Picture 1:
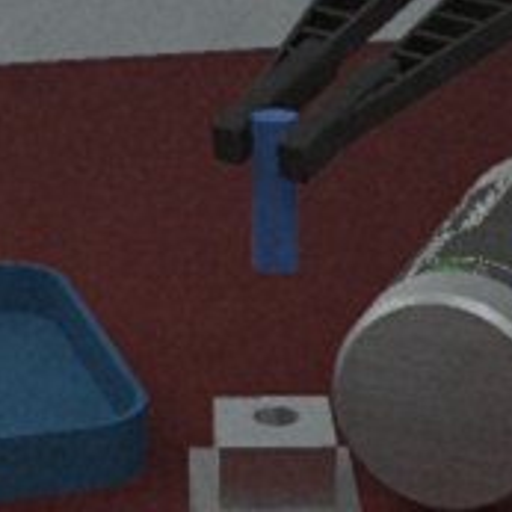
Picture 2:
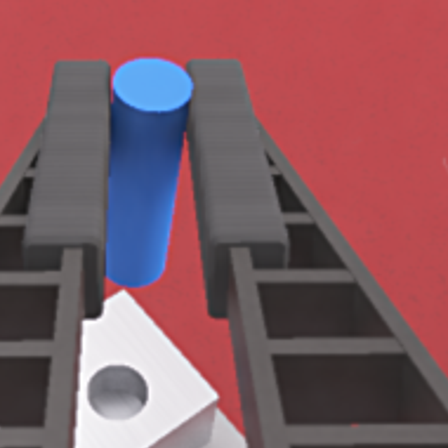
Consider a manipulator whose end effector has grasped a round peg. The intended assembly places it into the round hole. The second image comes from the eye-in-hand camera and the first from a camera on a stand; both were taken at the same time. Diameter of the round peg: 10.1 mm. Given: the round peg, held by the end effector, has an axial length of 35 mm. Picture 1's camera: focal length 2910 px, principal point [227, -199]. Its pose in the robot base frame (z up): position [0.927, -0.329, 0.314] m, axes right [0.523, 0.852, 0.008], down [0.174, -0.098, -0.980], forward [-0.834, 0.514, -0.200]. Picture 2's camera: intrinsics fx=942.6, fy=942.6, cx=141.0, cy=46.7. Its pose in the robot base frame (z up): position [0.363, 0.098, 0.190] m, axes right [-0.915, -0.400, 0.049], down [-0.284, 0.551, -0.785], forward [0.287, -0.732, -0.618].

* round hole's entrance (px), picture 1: [276, 416]
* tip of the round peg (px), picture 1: [275, 265]
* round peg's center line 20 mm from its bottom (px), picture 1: [275, 181]
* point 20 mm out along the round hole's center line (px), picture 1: [277, 334]
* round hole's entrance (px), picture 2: [117, 391]
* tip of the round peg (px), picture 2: [131, 259]
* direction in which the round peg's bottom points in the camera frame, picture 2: [-0.08, 0.77, 0.63]
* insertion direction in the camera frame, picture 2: [-0.05, 0.78, 0.62]
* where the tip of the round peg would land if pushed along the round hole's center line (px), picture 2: [122, 394]
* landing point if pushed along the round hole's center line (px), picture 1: [273, 414]
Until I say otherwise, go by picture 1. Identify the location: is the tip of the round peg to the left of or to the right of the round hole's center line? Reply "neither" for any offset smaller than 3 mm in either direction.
neither
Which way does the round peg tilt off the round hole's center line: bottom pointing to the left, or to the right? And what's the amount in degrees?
right, 1°
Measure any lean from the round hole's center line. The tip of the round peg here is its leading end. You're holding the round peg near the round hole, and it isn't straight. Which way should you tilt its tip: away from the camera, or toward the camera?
away
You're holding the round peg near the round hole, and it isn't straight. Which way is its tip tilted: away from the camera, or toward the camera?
toward
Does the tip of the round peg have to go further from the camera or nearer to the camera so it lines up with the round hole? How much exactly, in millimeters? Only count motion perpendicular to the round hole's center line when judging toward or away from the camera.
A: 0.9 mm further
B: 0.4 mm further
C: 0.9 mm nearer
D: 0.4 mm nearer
C
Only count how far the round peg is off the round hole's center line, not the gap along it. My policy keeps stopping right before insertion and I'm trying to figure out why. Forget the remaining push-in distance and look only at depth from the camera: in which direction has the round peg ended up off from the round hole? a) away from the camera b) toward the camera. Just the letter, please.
a
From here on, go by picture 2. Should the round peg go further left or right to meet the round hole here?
left
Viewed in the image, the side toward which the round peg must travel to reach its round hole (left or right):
Left
